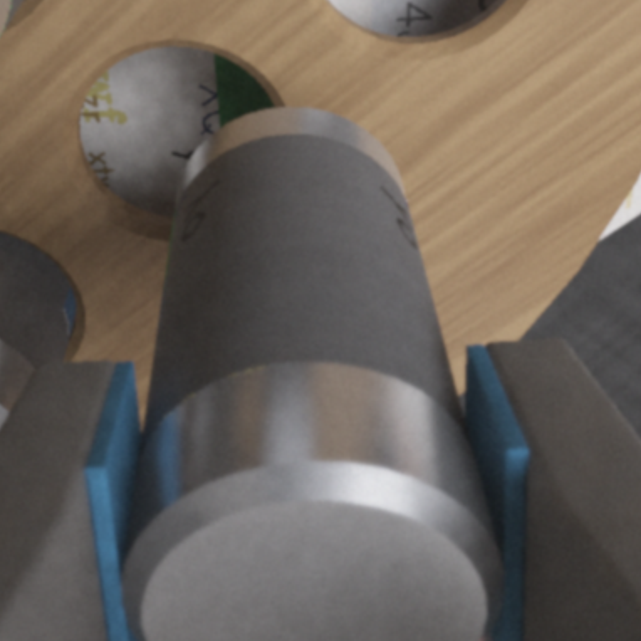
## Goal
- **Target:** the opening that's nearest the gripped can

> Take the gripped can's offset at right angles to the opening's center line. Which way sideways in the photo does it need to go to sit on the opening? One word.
left
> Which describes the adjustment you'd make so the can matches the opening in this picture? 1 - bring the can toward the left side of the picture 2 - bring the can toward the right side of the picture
1
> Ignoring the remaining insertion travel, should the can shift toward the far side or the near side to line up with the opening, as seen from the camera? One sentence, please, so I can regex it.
It should shift toward the far side.
